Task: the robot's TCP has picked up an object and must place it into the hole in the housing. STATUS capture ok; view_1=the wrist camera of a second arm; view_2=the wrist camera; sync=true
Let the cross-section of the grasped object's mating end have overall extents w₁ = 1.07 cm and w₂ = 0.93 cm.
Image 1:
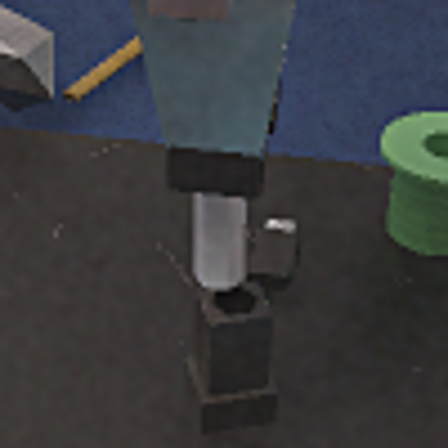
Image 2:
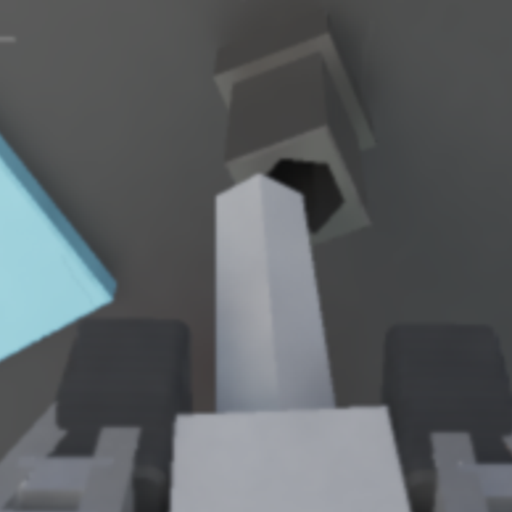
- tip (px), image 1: (219, 277)
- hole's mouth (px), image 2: (298, 196)
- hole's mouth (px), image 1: (234, 300)
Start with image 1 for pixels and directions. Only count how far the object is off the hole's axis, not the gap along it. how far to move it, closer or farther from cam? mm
farther, 4.2 mm
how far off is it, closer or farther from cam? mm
closer, 4.2 mm
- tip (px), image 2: (258, 217)
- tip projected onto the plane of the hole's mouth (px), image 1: (217, 311)
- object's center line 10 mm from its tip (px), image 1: (219, 237)
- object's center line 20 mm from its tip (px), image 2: (267, 331)
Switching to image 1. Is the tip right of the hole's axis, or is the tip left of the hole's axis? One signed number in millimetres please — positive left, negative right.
3.6
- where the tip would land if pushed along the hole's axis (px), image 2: (260, 172)
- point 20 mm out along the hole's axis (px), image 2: (301, 299)
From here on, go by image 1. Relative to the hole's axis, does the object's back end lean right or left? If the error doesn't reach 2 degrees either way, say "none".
none
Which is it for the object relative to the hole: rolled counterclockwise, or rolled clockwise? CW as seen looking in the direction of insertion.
clockwise
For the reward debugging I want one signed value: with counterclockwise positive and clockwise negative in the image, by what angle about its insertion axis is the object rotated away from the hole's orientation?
-23°
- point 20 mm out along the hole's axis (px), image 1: (238, 228)
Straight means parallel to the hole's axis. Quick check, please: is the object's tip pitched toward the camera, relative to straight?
Yes
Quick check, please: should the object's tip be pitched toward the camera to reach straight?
No
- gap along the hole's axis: 9.7 mm
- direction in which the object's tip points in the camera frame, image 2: [-0.09, -0.31, 0.95]
